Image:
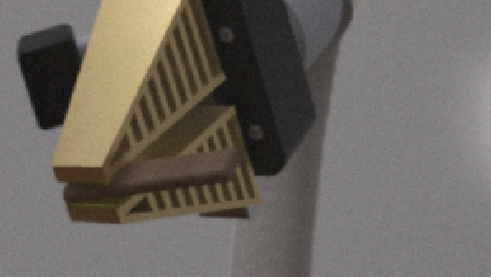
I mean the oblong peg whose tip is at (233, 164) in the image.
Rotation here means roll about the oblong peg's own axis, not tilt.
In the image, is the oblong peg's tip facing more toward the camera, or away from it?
toward
